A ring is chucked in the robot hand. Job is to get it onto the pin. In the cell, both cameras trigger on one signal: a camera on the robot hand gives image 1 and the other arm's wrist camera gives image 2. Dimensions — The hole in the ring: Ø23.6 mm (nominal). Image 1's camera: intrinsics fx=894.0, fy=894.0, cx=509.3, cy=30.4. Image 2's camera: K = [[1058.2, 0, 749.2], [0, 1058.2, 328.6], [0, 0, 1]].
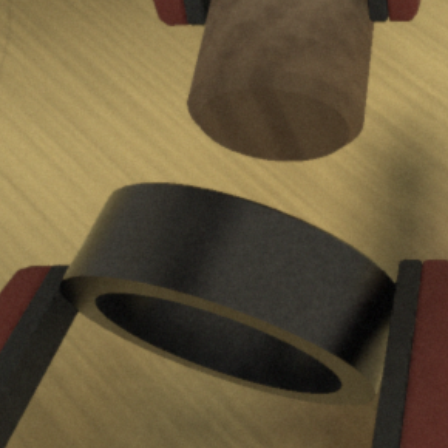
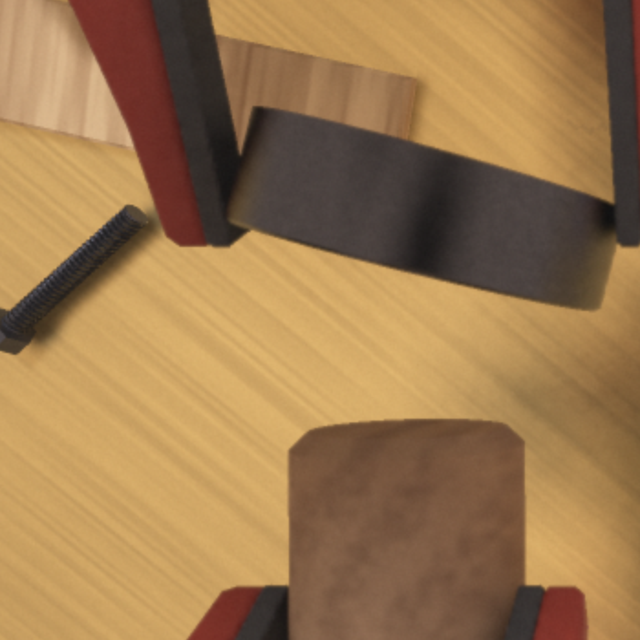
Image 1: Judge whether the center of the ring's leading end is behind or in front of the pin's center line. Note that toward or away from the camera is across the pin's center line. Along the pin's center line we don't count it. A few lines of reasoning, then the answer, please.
Image 1: leading end at (258, 257), pin at (275, 127)
Image 2: leading end at (422, 266), pin at (410, 428)
Let g be the gap along the axis, d the offset away from image 1's camera, and s the offset to the right in image 1
s ≈ 0.5 mm
In image 1 it looks 12.7 mm out along the axis: 0.88 g + 0.48 d = 12.7
In image 2 it looks 1.0 mm across the axis (right is positive): 0.58 d - 0.81 s = 1.0
Solving: g = 13.1 mm, d = 2.4 mm
Final answer: behind
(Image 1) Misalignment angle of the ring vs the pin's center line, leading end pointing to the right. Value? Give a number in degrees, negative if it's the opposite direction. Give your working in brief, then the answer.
Leading end at (258, 257)
10 mm back along its center line: (214, 359)
If it were straight, that would be at (241, 363)
The difference has a component of 27.7 px to the left
At about 11.38 px/mm, that's 27.7 / 11.38 = 2.4 mm
Its rear end leans asin(2.4 / 10) = 14° that way, so its leading end points to the right
Final answer: 14
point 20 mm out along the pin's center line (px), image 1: (242, 320)
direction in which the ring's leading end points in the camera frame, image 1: [0.25, -0.78, 0.57]
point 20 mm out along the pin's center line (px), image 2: (408, 178)
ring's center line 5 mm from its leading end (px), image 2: (437, 207)
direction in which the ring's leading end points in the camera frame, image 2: [-0.25, 0.97, 0.03]
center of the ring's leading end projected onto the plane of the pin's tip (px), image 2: (423, 424)
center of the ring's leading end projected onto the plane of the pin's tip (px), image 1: (278, 139)
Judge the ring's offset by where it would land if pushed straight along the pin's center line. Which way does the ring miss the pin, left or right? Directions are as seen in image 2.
right
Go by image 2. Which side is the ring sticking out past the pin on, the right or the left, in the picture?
right
